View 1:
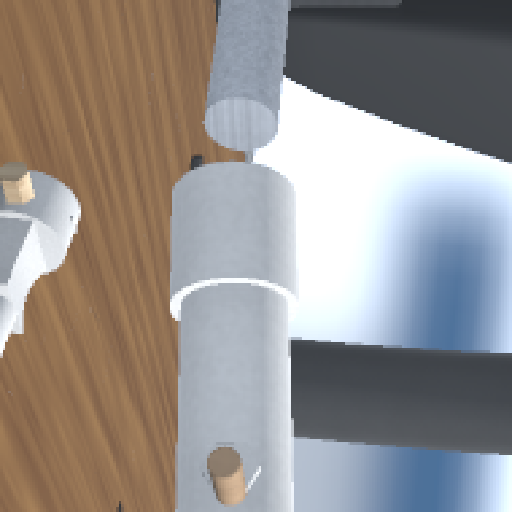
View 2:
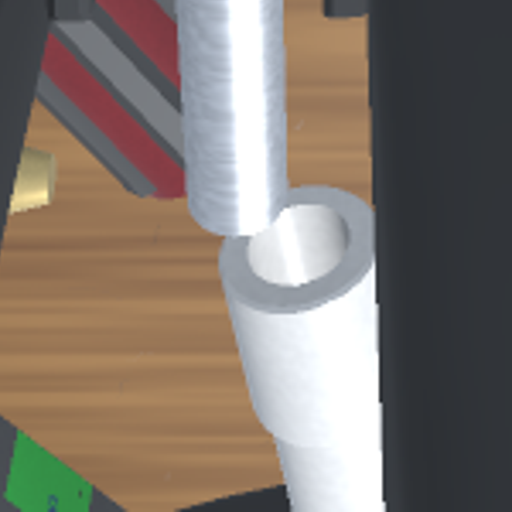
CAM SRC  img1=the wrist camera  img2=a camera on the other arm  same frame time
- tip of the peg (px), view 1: (241, 125)
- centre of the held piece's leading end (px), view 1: (234, 193)
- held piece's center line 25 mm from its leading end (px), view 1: (234, 461)
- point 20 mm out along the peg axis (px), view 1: (219, 307)
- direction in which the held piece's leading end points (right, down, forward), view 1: [-0.04, -0.91, 0.42]
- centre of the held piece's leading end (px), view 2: (298, 243)
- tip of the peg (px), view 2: (237, 195)
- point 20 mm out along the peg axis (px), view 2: (246, 415)
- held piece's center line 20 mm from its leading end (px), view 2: (351, 472)
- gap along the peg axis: 5 mm
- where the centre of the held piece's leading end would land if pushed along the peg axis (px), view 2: (297, 190)
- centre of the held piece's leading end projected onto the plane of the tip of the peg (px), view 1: (239, 155)
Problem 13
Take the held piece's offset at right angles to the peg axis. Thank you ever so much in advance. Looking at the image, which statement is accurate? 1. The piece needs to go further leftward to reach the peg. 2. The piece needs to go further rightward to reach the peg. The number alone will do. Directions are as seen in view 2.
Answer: 1
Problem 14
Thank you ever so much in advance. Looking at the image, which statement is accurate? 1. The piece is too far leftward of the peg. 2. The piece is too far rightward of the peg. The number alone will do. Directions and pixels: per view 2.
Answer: 2
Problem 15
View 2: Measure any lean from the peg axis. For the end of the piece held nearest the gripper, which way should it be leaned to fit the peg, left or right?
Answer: left
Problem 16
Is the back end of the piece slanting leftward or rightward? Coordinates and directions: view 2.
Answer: It slants rightward.
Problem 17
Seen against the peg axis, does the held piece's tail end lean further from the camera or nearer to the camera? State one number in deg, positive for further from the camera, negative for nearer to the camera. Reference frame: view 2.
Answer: -5
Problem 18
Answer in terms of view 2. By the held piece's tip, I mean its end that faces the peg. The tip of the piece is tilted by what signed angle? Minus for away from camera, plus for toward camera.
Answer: -5°
